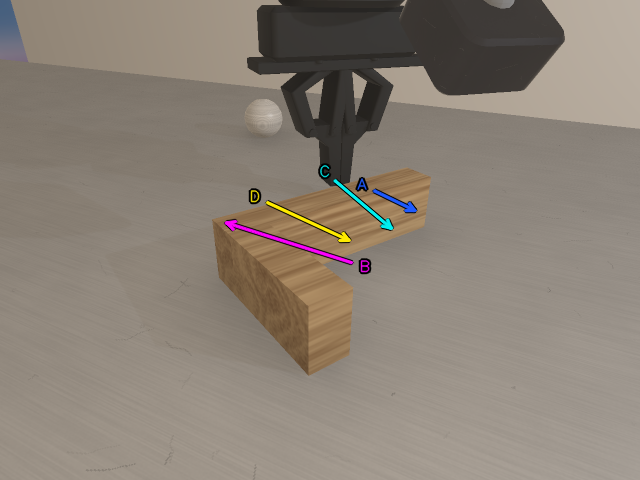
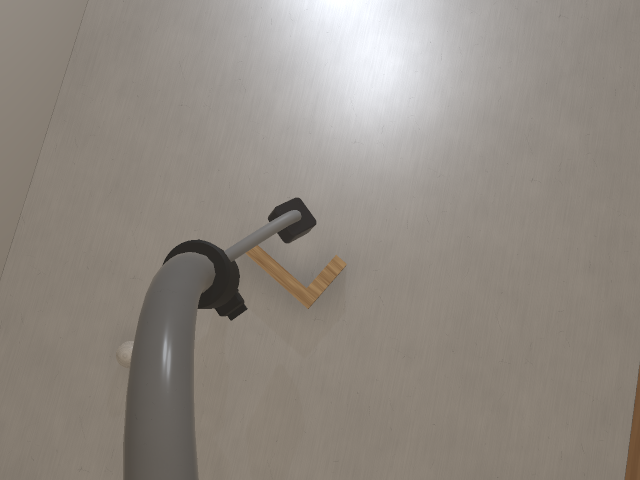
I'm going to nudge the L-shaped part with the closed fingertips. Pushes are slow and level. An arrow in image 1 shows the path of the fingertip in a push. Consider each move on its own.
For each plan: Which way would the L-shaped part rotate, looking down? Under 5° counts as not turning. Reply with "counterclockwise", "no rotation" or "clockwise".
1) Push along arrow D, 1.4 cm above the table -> clockwise
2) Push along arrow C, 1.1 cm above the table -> clockwise
